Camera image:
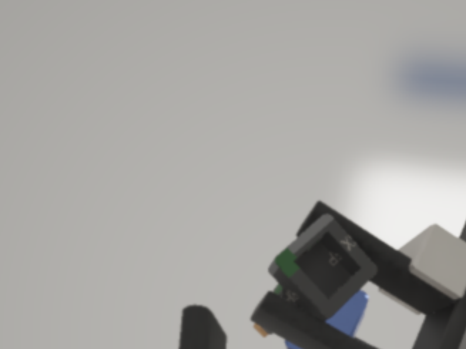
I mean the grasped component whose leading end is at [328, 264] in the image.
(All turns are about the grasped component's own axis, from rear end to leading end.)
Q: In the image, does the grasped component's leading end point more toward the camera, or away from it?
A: Toward
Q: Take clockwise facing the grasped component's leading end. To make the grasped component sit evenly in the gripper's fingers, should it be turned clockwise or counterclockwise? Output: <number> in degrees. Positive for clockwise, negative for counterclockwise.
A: -18.3
